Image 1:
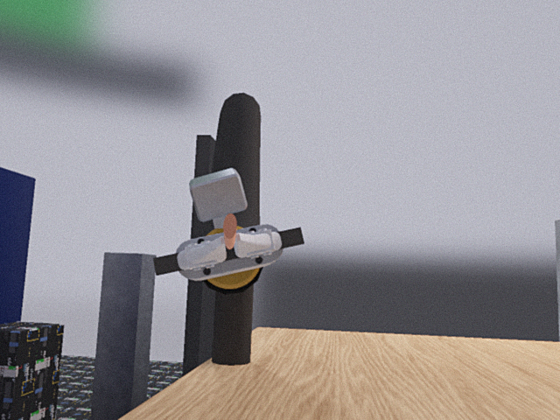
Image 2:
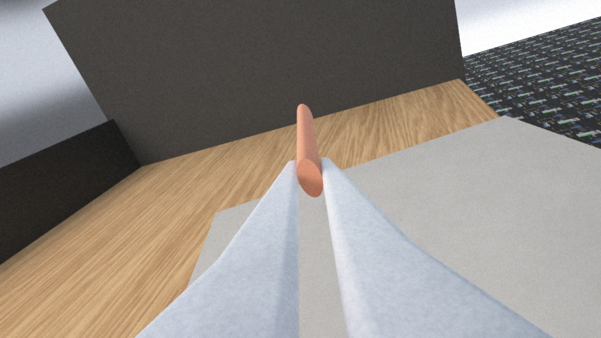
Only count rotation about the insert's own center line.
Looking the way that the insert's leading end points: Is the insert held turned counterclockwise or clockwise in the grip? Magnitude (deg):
counterclockwise, 14°
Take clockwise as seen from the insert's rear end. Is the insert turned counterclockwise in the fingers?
yes
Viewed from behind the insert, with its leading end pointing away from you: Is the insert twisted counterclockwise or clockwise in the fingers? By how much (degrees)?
counterclockwise, 14°
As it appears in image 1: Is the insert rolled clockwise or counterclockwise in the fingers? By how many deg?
clockwise, 14°
